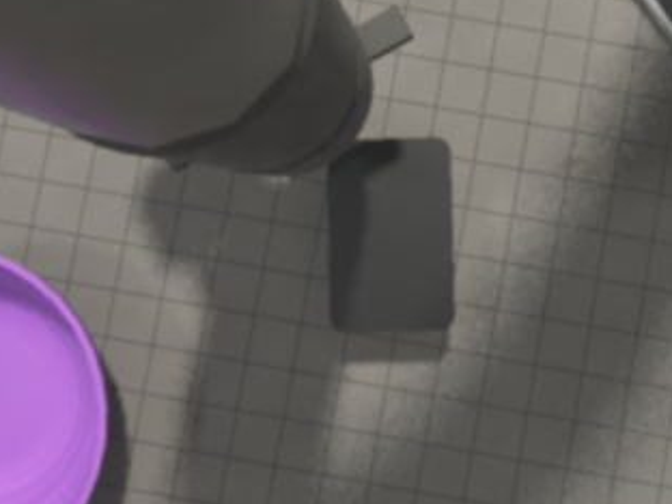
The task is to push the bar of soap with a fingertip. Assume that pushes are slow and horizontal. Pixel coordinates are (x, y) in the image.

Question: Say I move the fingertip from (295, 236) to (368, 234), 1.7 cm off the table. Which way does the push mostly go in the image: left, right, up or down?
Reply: right

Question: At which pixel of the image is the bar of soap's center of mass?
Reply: (392, 232)

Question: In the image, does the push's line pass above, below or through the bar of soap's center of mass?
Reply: Through it

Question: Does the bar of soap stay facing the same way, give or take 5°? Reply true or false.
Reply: true
